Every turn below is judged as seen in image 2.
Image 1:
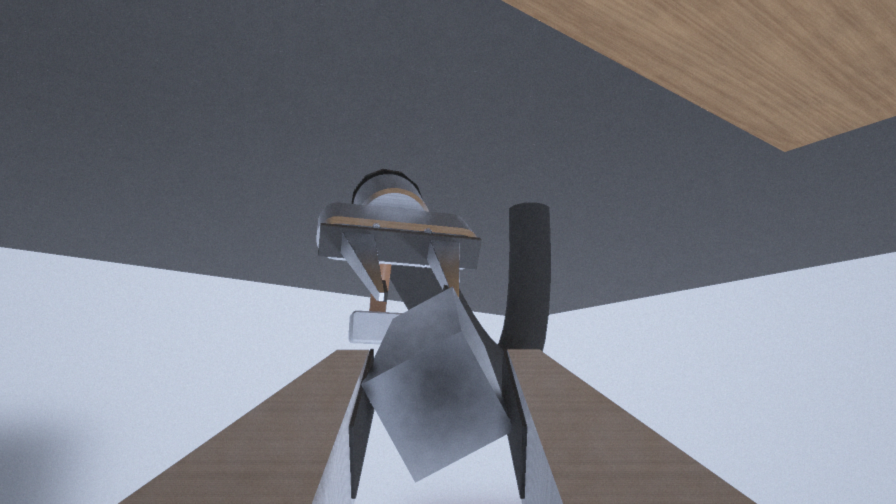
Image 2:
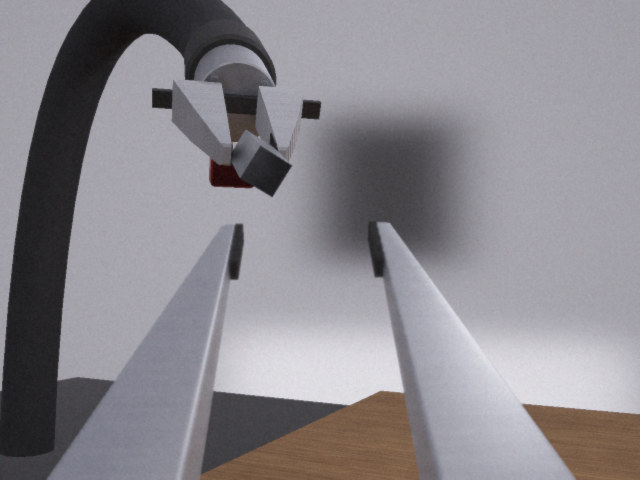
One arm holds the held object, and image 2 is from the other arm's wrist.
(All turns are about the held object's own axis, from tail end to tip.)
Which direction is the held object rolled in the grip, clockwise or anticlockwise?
Clockwise
